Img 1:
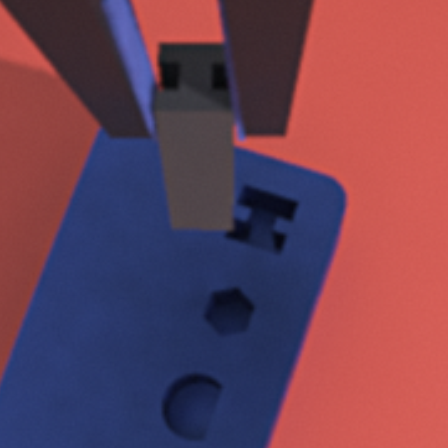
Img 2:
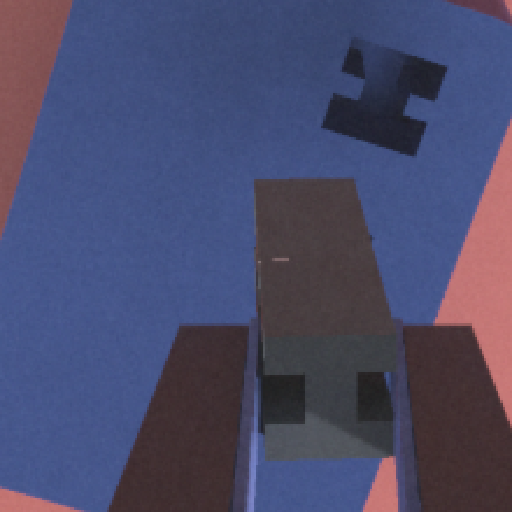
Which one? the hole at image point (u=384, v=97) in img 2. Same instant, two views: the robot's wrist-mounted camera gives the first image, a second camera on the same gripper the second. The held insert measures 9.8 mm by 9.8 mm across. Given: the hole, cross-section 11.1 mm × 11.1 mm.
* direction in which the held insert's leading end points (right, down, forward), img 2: [-0.06, -0.23, 0.97]
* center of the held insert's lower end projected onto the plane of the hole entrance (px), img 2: (302, 141)
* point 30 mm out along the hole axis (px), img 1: (259, 166)

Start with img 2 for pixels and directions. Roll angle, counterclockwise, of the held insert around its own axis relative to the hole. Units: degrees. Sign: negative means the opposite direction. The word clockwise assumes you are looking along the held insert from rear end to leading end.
19

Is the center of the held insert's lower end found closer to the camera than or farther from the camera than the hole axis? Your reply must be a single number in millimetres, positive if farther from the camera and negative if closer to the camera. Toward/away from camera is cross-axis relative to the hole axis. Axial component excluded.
4.3

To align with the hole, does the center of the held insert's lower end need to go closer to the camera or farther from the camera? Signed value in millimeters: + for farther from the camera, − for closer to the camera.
-4.3
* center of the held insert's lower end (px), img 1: (203, 201)
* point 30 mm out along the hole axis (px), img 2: (399, 183)

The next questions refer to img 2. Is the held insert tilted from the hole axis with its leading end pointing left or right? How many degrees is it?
left, 3 deg
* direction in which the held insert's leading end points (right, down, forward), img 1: [-0.06, 0.26, 0.97]

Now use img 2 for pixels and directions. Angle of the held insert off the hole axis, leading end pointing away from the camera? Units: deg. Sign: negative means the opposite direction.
3

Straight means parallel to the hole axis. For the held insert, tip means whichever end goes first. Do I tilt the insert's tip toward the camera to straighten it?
Yes.
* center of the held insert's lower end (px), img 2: (303, 226)
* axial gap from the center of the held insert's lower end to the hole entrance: 27.8 mm
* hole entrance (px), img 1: (261, 219)
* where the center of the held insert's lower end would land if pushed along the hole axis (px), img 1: (212, 245)
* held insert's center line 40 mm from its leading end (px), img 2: (327, 377)
